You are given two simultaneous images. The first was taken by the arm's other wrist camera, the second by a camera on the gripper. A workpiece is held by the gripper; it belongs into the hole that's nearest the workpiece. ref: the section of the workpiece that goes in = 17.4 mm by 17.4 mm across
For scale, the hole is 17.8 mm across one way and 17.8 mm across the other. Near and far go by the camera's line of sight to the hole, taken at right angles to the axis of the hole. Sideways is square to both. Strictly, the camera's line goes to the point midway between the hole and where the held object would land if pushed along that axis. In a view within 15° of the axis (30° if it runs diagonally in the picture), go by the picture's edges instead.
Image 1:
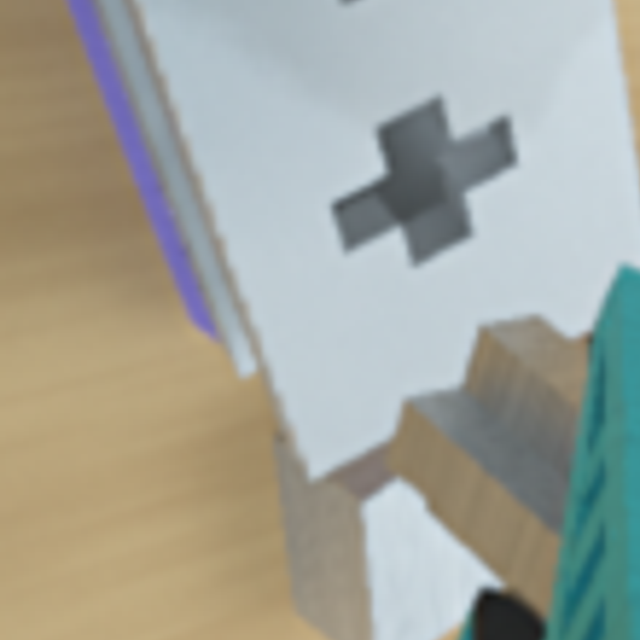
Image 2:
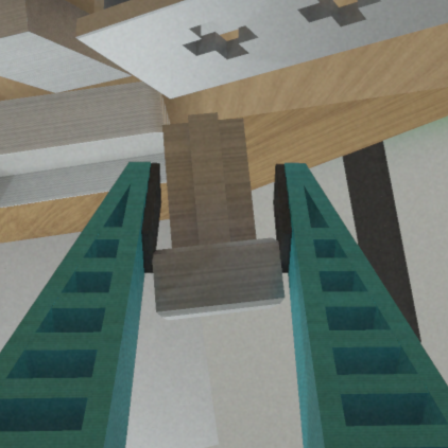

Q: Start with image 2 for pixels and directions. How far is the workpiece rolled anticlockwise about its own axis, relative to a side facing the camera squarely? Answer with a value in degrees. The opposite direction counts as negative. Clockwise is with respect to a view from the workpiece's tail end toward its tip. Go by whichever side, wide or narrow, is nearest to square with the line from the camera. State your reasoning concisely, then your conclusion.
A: Across its tip, its midline runs from [162, 128] to [242, 121]
Square to the camera, that would run from [163, 129] to [242, 121]
So it's rolled about 1° clockwise
=> -1
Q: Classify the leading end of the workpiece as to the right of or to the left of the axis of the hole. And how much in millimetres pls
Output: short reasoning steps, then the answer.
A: Tip at [203, 125], hole at [220, 41]
Gap along the axis ≈ 25.6 mm
Pushed straight in, it lands at [203, 24]
Its miss has a component of 16.8 px to the left
Scale that way ≈ 4.23 px/mm
Offset = 16.8 / 4.23 = 4.0 mm
=> 4.0 mm left
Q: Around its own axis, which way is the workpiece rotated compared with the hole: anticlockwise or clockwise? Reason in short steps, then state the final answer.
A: Across its tip, its midline runs from [162, 128] to [242, 121]
Matched to the hole, that would run from [169, 133] to [237, 116]
So it's rolled about 31° clockwise
=> clockwise
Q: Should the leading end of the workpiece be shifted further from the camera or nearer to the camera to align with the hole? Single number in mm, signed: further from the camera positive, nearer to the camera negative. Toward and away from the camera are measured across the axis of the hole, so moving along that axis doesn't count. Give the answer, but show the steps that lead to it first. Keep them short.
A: Image 2: tip at [203, 125], hole at [220, 41]
Image 1: tip at [480, 412], hole at [426, 183]
Let g be the gap along the axis, d the offset away from image 2's camera, and s the offset to the right in image 2
s ≈ -4.0 mm
In image 2 it looks 18.2 mm out along the axis: 0.86 g + 0.5 d + 0.01 s = 18.2
In image 1 it looks -8.1 mm across the axis (right is positive): 0.66 d + 0.75 s = -8.1
Solving: g = 25.7 mm, d = -7.7 mm
=> +7.7
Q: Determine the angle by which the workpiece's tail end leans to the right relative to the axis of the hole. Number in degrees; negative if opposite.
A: +5
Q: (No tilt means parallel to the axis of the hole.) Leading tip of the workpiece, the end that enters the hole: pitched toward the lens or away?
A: Toward the lens
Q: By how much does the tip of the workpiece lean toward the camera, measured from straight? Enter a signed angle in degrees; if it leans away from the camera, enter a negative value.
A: 8°
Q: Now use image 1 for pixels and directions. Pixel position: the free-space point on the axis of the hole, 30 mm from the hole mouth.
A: [604, 401]
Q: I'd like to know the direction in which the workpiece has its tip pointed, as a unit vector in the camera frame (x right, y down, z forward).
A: [-0.68, -0.52, 0.52]
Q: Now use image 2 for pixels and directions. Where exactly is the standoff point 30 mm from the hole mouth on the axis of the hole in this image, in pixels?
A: [221, 156]
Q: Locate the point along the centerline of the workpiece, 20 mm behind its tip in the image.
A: [211, 215]
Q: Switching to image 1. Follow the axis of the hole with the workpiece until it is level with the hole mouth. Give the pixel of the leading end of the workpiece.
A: [337, 223]
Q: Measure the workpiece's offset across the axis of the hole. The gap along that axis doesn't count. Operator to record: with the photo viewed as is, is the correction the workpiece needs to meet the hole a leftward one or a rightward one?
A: Rightward
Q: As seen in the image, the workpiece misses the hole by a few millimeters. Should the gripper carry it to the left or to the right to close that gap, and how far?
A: To the right, 8.2 mm
